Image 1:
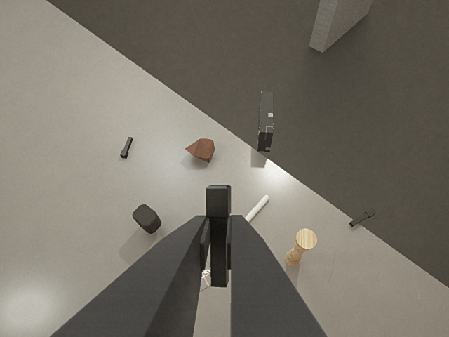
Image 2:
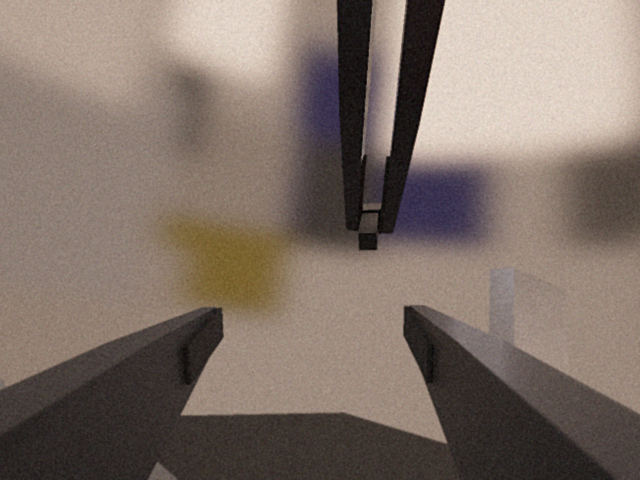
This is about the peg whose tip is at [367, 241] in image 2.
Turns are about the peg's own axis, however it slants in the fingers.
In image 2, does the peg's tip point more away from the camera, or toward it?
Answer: Toward
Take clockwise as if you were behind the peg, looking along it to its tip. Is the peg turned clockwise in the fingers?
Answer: Yes
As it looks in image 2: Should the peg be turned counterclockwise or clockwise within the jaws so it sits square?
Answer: Clockwise
